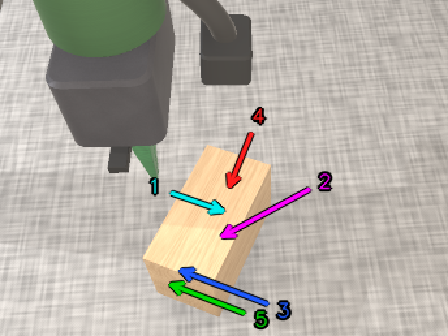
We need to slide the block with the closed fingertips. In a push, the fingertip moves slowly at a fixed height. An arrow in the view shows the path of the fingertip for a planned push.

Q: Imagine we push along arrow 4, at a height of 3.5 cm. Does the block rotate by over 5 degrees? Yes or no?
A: No
